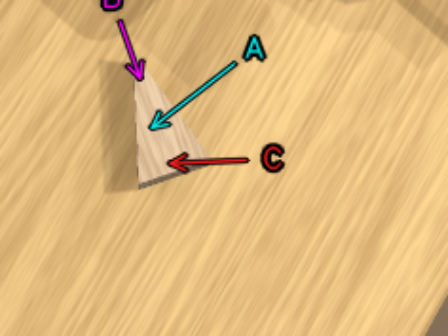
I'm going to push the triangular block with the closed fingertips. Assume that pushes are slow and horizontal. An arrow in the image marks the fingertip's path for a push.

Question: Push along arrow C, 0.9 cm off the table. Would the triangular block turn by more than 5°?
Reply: Yes
